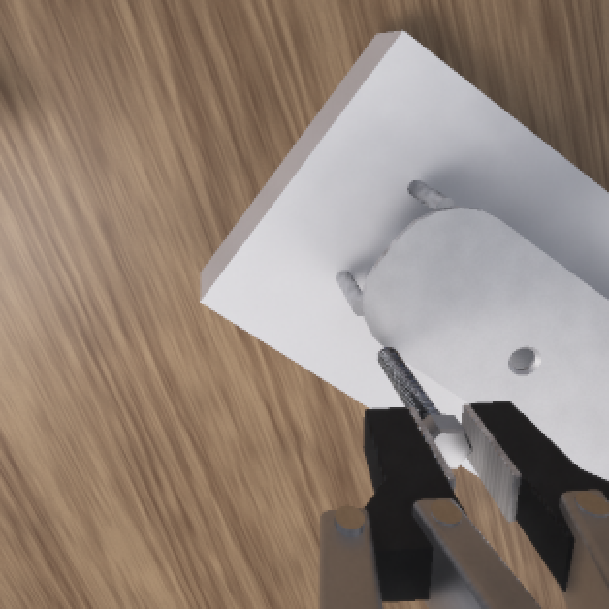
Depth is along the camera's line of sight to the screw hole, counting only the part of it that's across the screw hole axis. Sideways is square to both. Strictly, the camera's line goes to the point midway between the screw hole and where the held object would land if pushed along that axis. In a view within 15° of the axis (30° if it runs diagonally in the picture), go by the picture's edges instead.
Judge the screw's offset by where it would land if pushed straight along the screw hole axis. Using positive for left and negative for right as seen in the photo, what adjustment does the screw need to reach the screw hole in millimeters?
-28.0 mm

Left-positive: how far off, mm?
28.0 mm

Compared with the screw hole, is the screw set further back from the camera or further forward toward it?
Further forward

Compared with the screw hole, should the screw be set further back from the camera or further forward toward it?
Further back

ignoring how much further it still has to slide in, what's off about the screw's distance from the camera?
it's too close

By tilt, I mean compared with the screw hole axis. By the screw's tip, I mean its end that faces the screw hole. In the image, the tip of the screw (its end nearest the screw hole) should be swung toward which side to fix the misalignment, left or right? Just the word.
right

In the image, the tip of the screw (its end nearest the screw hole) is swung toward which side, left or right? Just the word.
left

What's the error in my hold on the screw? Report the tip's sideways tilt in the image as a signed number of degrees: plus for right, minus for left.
-1.7°
